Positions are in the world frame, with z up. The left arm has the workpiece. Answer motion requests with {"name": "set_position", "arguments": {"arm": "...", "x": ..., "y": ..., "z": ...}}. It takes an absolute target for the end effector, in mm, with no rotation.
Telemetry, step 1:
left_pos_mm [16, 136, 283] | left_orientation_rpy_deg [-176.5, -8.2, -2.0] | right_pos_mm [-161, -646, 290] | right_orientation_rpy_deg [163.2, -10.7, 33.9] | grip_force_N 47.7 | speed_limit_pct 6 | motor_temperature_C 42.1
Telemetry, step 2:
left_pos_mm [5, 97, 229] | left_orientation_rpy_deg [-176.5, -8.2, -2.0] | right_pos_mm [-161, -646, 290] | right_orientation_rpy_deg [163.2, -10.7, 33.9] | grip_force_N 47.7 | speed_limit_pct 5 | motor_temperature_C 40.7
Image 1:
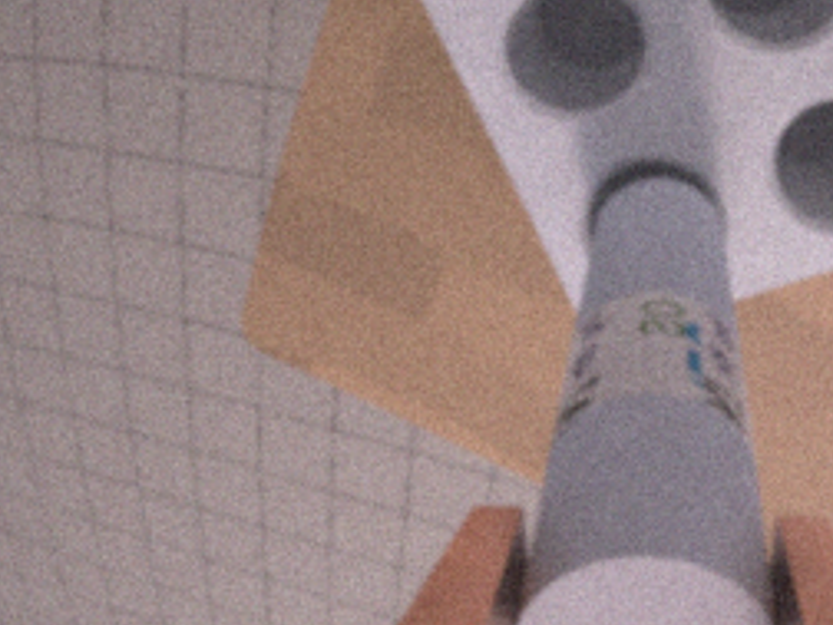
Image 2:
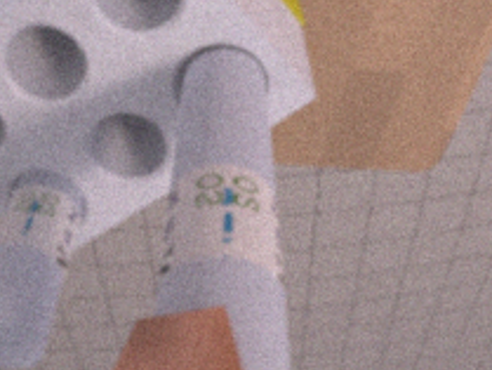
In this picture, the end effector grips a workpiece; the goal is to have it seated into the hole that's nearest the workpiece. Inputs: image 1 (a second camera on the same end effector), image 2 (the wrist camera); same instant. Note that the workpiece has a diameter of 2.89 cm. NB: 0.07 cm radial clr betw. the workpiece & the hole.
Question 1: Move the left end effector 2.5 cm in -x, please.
{"name": "set_position", "arguments": {"arm": "left", "x": -20, "y": 97, "z": 229}}
